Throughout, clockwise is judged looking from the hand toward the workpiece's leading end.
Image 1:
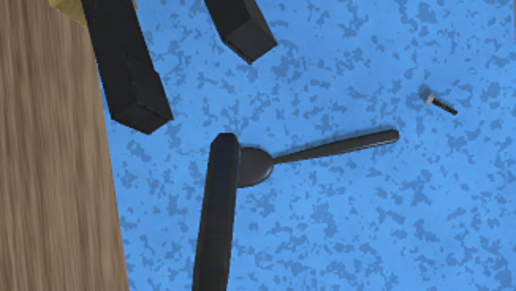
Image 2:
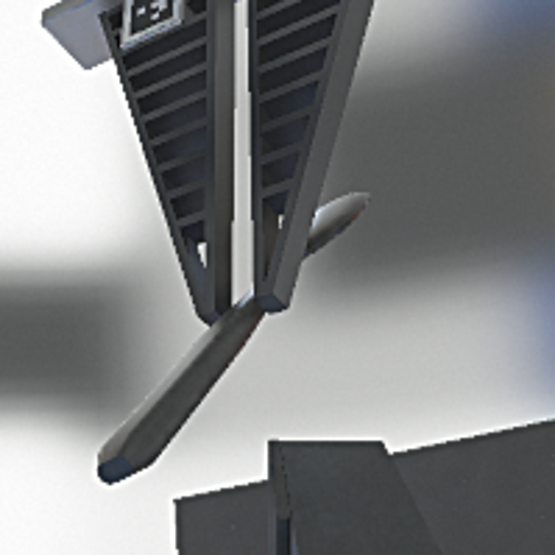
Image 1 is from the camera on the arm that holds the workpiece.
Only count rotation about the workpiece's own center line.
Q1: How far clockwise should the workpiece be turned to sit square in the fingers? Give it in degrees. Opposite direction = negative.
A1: -10
